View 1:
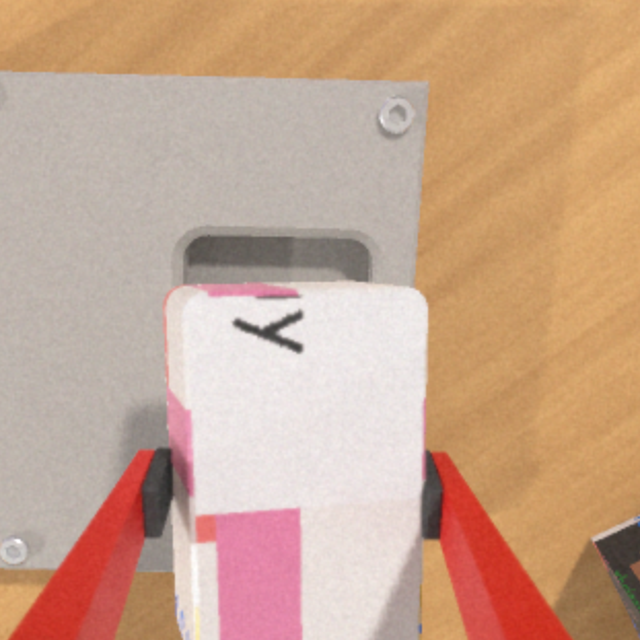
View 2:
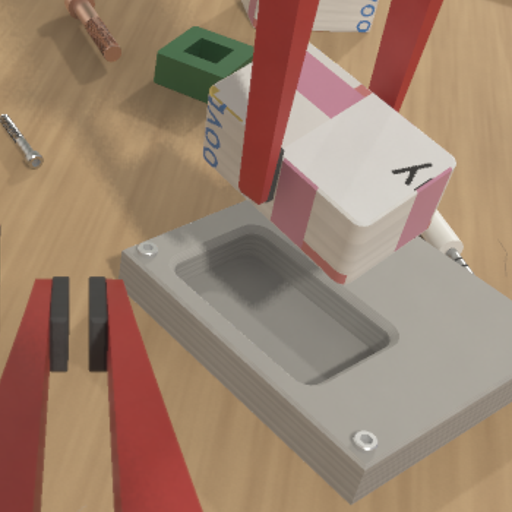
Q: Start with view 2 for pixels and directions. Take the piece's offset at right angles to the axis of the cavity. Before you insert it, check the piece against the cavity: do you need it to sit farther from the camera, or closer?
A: Farther

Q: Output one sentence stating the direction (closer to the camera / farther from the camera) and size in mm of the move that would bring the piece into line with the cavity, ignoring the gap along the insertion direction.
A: Move it 0.7 mm farther from the camera.

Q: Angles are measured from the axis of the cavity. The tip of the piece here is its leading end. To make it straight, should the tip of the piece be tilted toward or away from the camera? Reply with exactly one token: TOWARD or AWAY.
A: TOWARD

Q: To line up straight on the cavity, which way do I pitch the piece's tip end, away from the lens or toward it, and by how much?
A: Toward the lens, 16°

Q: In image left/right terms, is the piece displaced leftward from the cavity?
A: No

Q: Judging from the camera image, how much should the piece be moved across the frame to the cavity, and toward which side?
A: 0.6 mm toward the left
